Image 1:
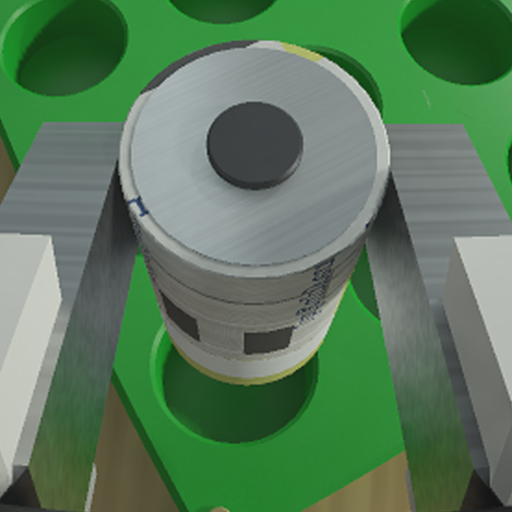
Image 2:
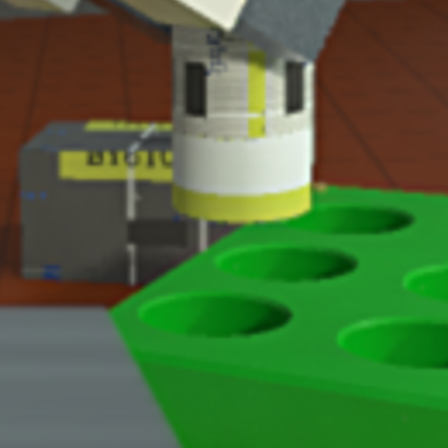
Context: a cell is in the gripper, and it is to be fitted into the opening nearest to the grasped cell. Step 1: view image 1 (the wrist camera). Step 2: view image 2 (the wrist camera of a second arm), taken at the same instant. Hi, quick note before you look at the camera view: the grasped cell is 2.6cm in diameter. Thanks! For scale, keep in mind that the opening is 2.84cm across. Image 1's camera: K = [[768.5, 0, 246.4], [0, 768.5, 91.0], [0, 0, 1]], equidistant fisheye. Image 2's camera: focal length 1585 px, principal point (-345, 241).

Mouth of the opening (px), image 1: (234, 365)
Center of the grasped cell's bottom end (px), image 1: (247, 302)
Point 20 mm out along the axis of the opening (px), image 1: (234, 337)
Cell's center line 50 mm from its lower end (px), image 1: (254, 147)
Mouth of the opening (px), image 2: (213, 313)
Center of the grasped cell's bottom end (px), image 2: (240, 206)
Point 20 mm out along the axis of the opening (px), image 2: (213, 219)
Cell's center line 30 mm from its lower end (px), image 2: (241, 59)
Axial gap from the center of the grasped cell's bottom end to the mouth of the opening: 22.2 mm
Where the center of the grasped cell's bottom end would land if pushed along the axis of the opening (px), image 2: (240, 311)
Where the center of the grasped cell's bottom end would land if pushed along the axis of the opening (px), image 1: (245, 338)
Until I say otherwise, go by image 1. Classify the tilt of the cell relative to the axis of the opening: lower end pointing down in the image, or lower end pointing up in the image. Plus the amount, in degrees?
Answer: 0 degrees
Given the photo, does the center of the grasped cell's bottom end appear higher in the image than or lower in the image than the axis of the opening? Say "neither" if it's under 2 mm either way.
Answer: Higher
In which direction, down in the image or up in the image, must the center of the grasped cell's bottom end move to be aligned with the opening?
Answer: Down
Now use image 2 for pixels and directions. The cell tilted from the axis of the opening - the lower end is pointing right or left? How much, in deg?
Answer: 0 degrees
